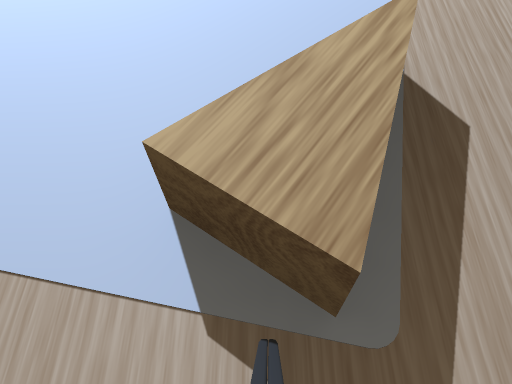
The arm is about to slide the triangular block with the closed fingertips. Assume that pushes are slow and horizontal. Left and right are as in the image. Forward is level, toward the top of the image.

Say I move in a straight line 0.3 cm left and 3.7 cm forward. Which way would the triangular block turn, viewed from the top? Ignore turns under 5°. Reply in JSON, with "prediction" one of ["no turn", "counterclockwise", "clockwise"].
{"prediction": "clockwise"}

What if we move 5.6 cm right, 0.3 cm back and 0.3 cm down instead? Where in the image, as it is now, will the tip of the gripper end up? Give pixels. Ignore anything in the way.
(469, 357)
